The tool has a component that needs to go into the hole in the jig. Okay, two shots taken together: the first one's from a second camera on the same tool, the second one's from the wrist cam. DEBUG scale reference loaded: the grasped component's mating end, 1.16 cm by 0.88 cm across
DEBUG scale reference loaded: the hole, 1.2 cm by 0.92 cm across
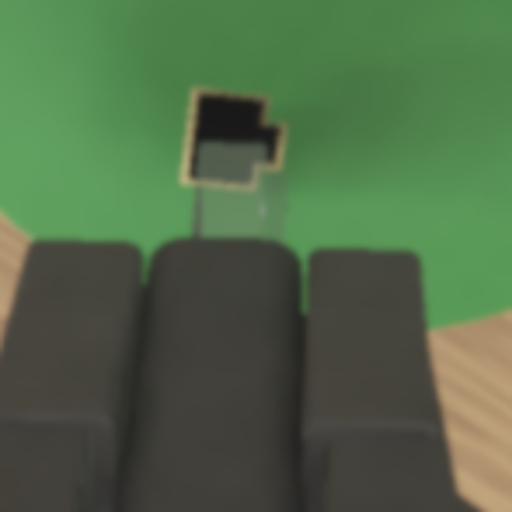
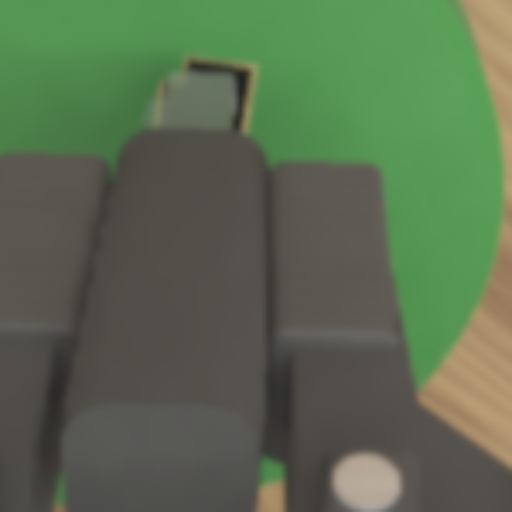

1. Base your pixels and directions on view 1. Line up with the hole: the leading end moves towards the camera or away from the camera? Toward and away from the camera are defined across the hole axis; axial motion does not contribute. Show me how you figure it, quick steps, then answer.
View 1: leading end at (233, 185), hole at (224, 140)
View 2: leading end at (201, 120), hole at (213, 112)
Let g be the gap along the axis, d the offset away from view 1's camera, and s the offset to the right in view 1
s ≈ 1.2 mm
In view 1 it looks 4.6 mm out along the axis: 0.64 g + 0.77 d = 4.6
In view 2 it looks 1.0 mm out along the axis: 0.47 g - 0.88 d + 0.01 s = 1.0
Solving: g = 5.2 mm, d = 1.7 mm
Answer: towards
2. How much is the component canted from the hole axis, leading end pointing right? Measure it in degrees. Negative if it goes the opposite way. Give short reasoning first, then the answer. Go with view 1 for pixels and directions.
Leading end at (233, 185)
30 mm back along its center line: (218, 414)
If it were straight, that would be at (218, 414)
The difference has a component of 0.0 px left
At about 11.56 px/mm, that's 0.0 / 11.56 = 0.0 mm
Its rear end leans asin(0.0 / 30) = 0° that way
Answer: 0
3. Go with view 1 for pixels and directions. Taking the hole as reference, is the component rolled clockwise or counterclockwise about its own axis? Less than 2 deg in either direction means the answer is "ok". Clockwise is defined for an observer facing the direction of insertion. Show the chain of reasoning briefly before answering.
Across its leading end, its midline runs from (190, 184) to (276, 187)
Matched to the hole, that would run from (190, 181) to (275, 190)
So it's rolled about 7° counterclockwise
Answer: counterclockwise
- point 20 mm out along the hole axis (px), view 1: (214, 276)
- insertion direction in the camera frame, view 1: [-0.02, -0.66, 0.75]
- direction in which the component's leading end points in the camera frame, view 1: [-0.02, -0.66, 0.75]
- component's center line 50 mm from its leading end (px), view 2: (165, 440)
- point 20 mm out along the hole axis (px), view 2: (204, 208)
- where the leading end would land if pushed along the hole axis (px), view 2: (203, 98)
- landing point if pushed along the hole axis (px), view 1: (235, 153)
